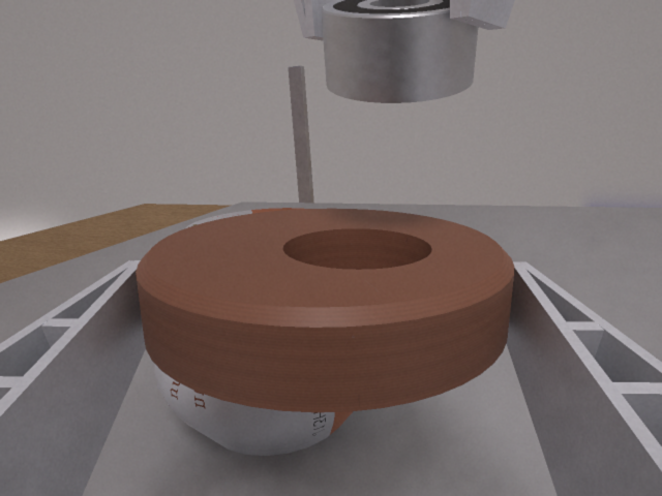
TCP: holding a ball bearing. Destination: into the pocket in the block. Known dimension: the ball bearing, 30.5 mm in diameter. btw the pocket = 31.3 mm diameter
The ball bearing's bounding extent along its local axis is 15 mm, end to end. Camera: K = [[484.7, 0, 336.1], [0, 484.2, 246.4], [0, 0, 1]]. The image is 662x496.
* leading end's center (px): (398, 80)
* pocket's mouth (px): (356, 246)
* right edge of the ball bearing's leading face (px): (472, 77)
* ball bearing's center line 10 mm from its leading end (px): (399, 29)
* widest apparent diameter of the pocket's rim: 149 px
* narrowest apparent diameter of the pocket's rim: 41 px
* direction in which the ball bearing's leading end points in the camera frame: [0.06, 0.83, 0.56]
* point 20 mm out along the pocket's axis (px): (357, 150)
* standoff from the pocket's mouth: 33.8 mm
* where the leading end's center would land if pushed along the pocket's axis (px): (394, 235)
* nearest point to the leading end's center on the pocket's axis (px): (358, 77)
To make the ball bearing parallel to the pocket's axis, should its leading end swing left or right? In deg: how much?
2 degrees left
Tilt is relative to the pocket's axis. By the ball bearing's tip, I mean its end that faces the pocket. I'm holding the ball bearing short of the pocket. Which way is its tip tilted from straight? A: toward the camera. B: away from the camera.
B
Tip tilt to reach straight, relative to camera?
18° toward the camera.
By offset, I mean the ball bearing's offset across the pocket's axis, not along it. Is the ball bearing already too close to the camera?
No
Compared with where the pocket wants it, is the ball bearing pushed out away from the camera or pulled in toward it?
Pushed out
